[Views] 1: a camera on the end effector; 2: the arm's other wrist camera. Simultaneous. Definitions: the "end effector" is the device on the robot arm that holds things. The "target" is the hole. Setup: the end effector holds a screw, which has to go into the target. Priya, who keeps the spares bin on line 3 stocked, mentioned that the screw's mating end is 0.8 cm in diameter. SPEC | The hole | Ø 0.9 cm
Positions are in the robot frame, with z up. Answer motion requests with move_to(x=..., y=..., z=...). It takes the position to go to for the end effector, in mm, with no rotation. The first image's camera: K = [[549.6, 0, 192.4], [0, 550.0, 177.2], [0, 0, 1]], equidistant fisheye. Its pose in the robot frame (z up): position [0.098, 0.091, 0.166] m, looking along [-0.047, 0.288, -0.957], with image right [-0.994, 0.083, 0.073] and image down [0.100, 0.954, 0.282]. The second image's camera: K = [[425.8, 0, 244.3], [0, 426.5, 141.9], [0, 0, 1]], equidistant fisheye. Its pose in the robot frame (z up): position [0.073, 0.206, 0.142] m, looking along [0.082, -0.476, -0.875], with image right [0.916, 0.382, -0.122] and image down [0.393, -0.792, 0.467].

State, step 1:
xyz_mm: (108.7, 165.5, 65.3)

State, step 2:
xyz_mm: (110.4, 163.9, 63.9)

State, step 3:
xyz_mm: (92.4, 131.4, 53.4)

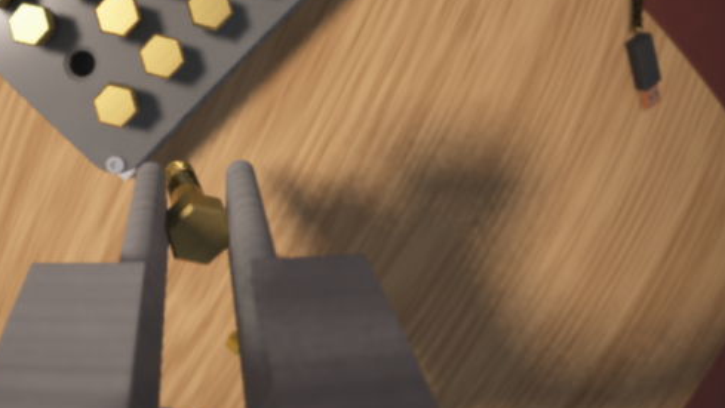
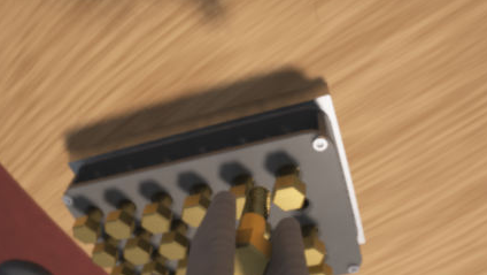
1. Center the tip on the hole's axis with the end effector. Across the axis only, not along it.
move_to(x=122.6, y=100.7, z=48.9)

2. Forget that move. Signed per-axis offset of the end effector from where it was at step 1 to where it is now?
(-16.3, -34.1, -11.9)
